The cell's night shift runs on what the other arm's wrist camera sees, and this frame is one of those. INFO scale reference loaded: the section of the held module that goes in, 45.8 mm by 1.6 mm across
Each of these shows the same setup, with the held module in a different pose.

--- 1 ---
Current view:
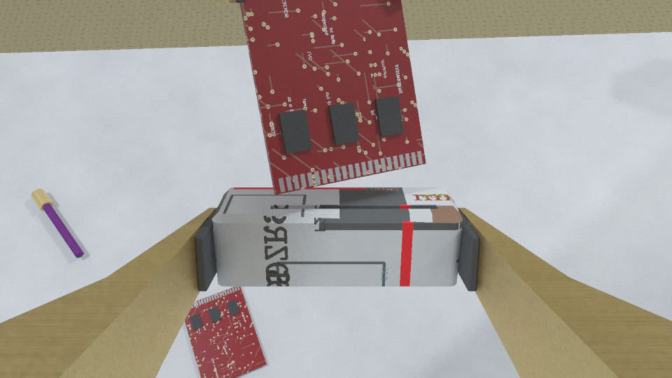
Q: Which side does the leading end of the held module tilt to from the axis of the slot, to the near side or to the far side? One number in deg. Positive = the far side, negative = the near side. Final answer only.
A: -16

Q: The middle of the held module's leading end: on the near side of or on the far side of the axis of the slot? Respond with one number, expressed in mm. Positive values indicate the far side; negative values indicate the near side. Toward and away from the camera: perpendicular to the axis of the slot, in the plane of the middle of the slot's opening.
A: 0.1

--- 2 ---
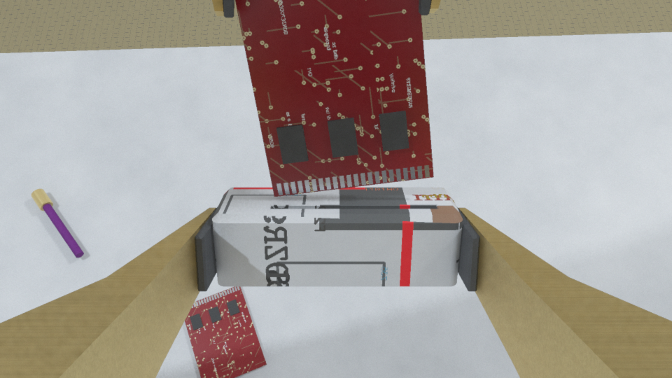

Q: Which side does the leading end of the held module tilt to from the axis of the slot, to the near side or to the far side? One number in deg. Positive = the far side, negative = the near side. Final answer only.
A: 1

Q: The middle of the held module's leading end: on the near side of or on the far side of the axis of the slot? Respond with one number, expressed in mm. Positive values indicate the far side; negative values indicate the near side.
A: 5.4

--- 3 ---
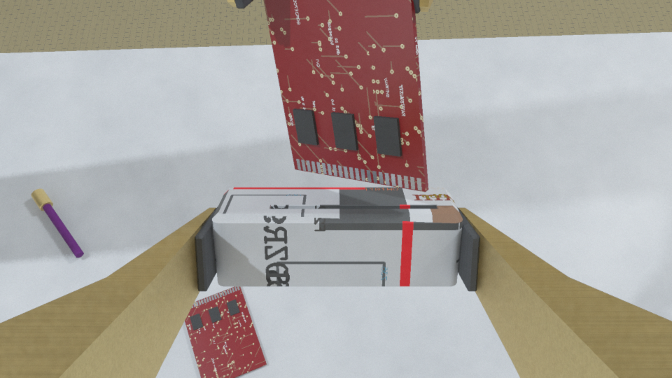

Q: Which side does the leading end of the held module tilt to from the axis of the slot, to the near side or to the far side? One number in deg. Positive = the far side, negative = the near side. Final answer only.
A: 4

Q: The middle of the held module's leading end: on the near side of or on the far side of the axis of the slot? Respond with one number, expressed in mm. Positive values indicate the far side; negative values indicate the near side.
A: 8.2

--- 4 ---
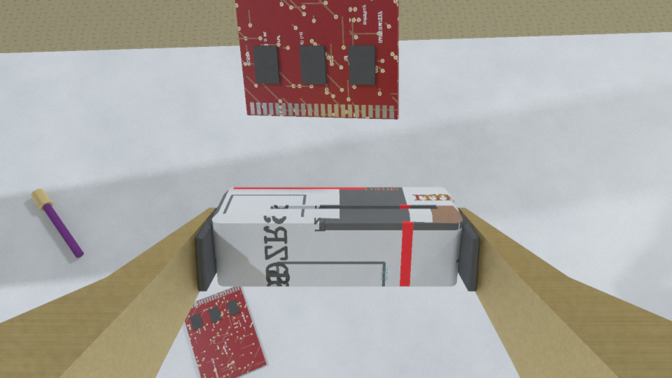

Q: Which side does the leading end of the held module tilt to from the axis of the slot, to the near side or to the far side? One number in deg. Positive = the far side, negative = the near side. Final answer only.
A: 0

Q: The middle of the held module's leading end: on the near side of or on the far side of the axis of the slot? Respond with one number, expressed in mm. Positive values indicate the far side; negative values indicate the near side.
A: 15.7

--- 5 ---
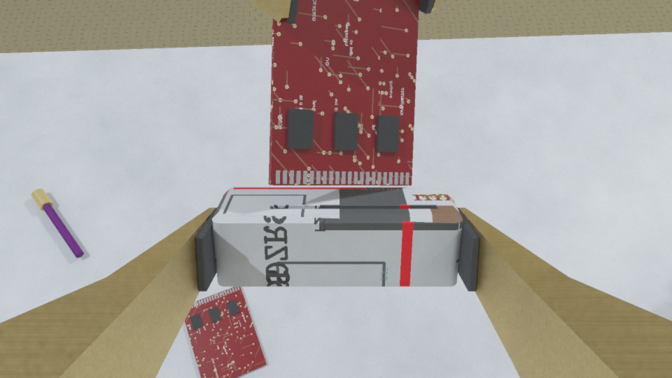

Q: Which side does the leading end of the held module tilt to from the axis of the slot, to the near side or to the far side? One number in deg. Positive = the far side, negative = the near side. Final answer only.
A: -19

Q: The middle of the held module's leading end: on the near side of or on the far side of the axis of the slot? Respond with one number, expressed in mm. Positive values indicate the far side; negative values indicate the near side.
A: 5.0
